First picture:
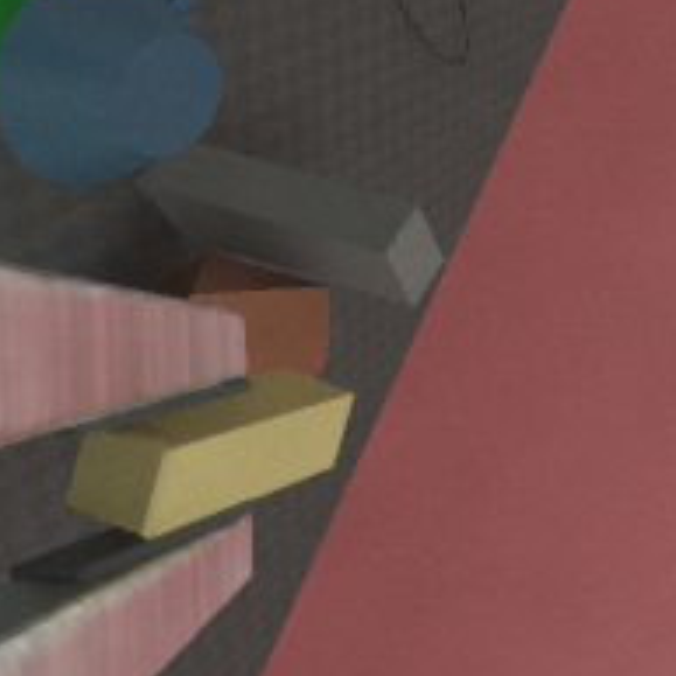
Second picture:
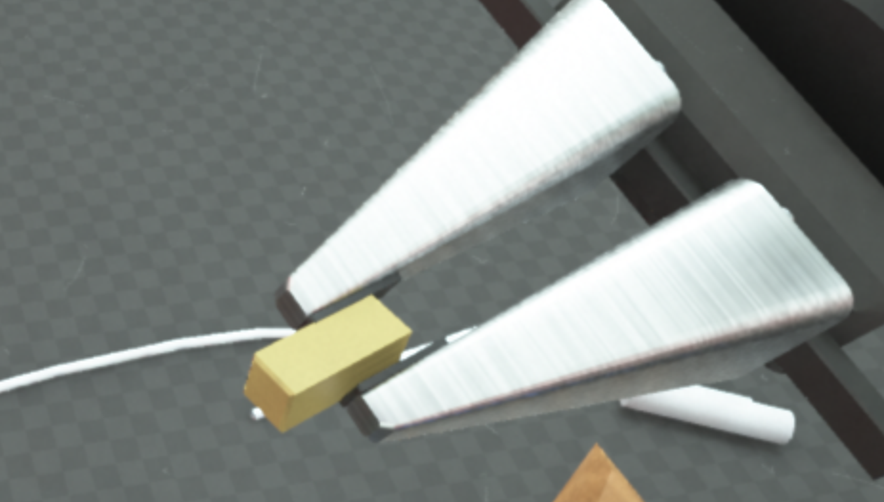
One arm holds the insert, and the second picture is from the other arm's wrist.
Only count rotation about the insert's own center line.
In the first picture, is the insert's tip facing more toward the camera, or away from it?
away
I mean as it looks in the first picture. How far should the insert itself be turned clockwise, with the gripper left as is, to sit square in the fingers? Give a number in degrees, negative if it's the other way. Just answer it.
-19
